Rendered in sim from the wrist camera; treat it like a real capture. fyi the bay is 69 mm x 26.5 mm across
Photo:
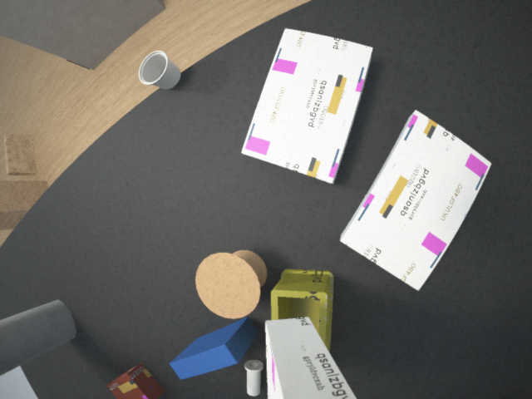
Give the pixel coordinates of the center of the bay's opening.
(298, 344)

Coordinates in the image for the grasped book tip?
(287, 368)

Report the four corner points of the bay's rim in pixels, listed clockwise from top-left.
(277, 296), (320, 298), (315, 385), (278, 381)

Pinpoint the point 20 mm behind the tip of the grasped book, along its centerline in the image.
(293, 390)

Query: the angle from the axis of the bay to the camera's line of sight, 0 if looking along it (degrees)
33°

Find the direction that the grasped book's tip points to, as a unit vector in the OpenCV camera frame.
[-0.10, -0.03, 0.99]

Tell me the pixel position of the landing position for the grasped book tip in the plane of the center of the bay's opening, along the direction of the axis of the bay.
(297, 340)

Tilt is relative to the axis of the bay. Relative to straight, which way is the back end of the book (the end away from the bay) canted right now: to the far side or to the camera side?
Camera side

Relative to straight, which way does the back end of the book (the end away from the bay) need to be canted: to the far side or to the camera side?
Far side

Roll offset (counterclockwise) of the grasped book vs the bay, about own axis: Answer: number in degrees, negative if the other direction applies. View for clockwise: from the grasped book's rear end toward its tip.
0

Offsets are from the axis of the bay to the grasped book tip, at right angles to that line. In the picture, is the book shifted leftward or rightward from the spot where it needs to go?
It's shifted leftward.

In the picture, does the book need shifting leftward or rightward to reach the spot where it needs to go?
It needs shifting rightward.

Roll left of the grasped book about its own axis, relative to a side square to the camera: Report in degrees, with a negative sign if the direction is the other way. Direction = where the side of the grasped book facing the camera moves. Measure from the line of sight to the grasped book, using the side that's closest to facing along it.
-13

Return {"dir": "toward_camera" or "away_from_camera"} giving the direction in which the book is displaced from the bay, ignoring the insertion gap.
{"dir": "toward_camera"}
